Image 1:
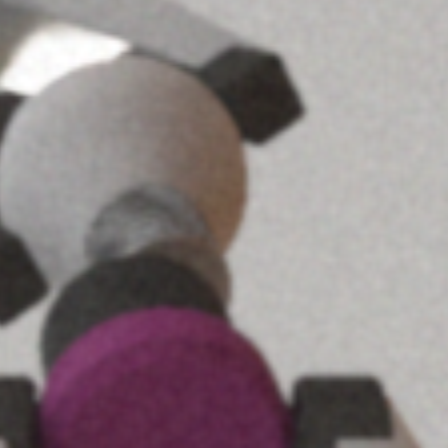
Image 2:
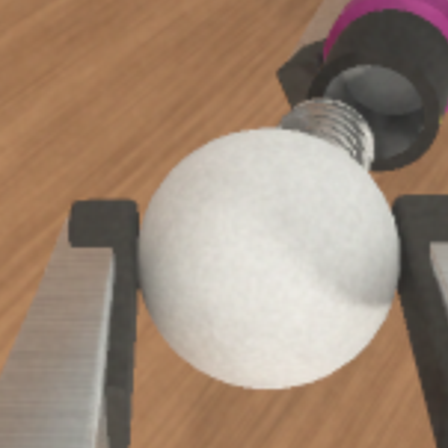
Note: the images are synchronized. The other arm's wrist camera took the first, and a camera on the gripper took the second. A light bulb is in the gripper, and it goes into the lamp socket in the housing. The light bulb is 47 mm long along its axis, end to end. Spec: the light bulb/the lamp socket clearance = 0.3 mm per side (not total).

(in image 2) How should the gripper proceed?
Tilt the light bulb's rear end 3° away from the viewer, pivoting on its leading end. Move the light bulb 4.1 mm to the right and 2.4 mm toward the viewer. Then slide it straight in.
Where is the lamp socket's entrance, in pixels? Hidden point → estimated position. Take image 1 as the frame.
(135, 344)
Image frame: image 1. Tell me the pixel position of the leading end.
(169, 295)
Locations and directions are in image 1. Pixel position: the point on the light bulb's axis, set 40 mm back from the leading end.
(111, 160)
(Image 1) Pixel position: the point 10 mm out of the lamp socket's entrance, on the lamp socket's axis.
(123, 303)
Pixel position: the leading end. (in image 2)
(325, 142)
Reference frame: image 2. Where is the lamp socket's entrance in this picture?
(372, 113)
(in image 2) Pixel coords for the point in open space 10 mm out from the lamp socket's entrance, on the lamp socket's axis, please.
(357, 146)
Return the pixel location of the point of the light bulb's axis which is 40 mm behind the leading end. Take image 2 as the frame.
(248, 296)
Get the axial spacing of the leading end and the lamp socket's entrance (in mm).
8.6 mm
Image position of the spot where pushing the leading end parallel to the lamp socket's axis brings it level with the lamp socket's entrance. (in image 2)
(339, 114)
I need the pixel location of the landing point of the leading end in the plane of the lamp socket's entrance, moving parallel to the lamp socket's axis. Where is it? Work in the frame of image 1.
(182, 329)
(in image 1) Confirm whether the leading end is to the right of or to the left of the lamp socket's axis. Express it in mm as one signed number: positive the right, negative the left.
4.7
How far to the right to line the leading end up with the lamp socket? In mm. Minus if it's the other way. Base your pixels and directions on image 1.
-4.7
